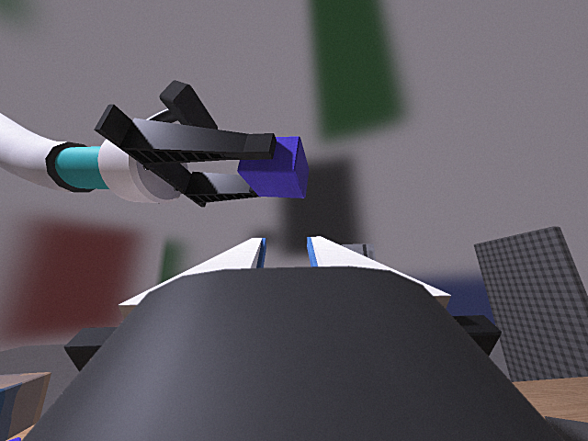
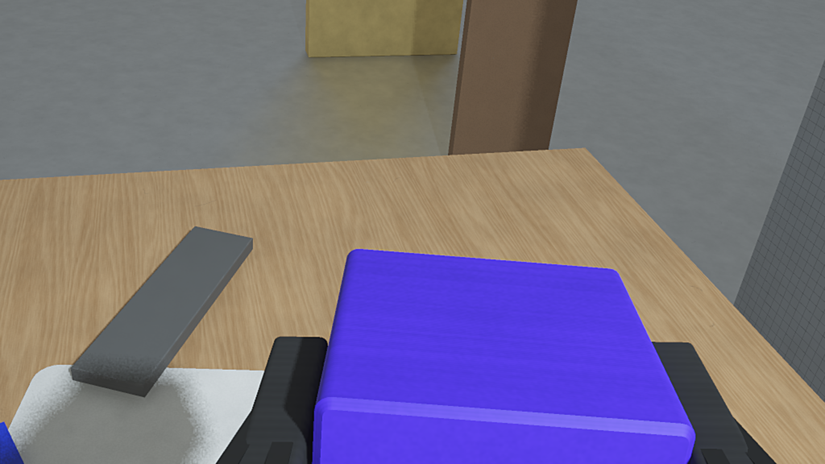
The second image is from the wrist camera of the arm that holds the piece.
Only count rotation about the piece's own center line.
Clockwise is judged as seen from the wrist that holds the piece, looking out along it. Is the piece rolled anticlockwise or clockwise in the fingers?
clockwise
